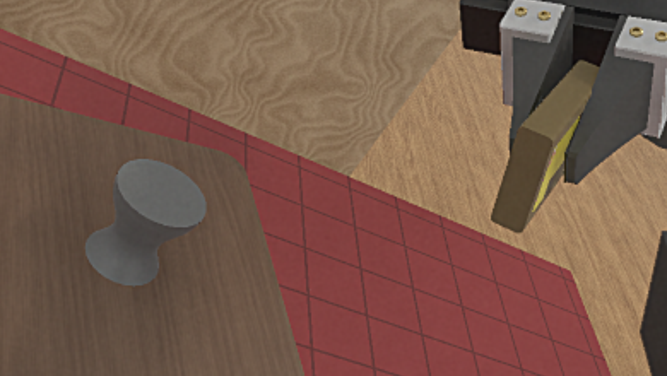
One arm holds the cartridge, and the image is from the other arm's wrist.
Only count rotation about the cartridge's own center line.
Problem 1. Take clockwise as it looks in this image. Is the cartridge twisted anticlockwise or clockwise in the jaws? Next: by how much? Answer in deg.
Clockwise, 11 deg

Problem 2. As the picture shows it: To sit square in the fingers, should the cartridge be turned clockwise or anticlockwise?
Anticlockwise
